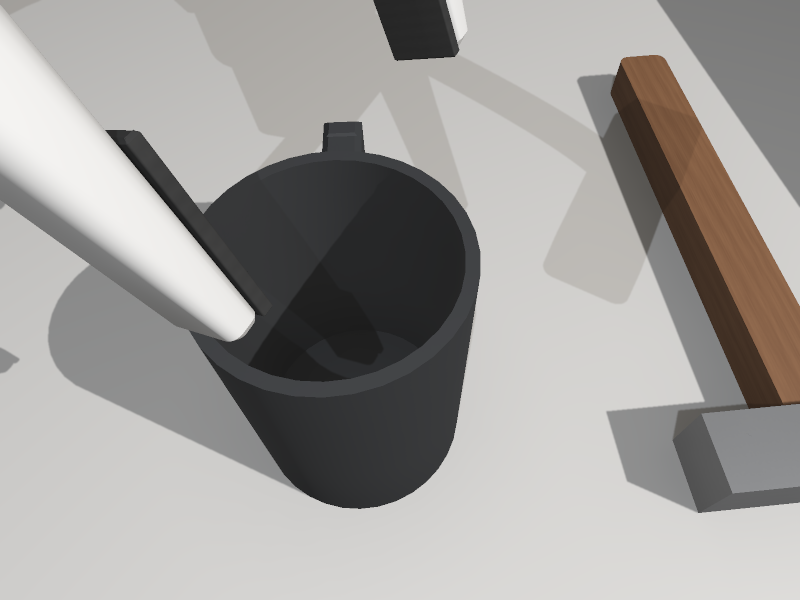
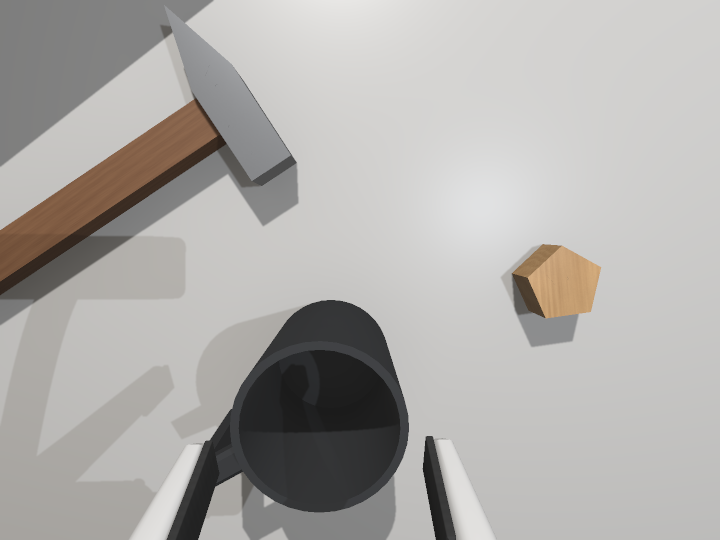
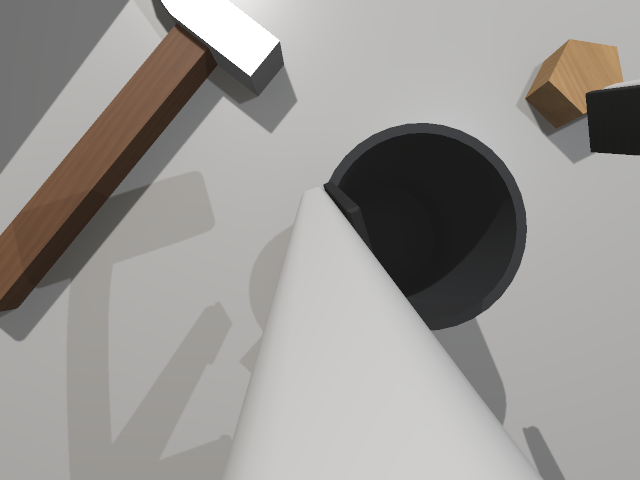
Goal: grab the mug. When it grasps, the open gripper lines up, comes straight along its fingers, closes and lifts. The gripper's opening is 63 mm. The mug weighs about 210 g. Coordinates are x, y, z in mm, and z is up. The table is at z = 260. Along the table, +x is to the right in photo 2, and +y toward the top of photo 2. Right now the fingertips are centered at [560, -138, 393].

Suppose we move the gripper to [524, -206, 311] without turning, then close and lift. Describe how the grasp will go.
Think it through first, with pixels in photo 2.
Open fingertips: [203, 496] and [325, 493]
Their height above the table: 51 mm
Way in: clear.
Between the pads: nothing. They close 17 mm to the side of it.
Answer: The fingers miss it, and close on air.
